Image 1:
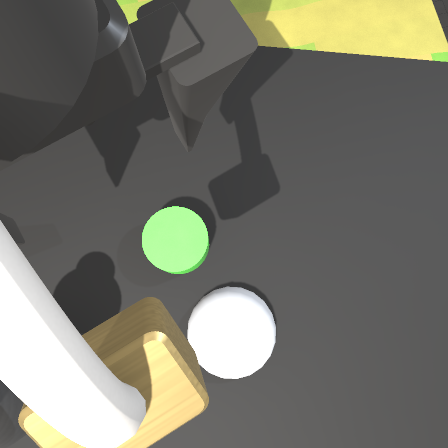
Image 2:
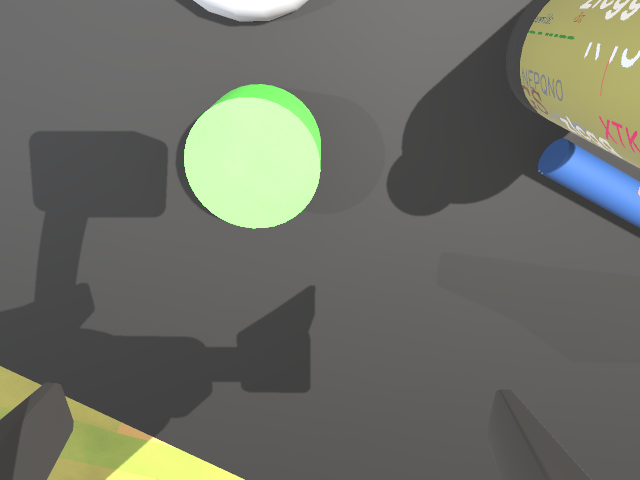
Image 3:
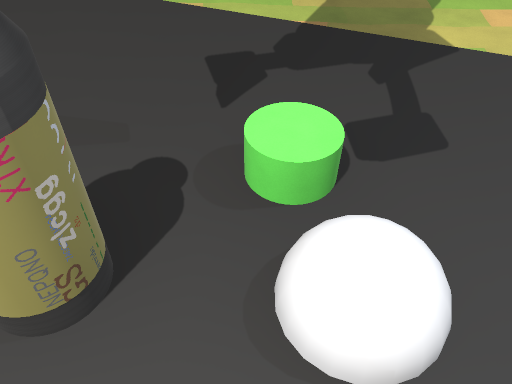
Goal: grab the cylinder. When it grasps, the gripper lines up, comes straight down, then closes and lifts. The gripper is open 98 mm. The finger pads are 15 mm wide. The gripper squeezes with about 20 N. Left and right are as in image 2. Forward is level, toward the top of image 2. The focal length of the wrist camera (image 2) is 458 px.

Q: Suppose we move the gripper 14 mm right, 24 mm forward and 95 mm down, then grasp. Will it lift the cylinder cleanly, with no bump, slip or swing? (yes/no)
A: no
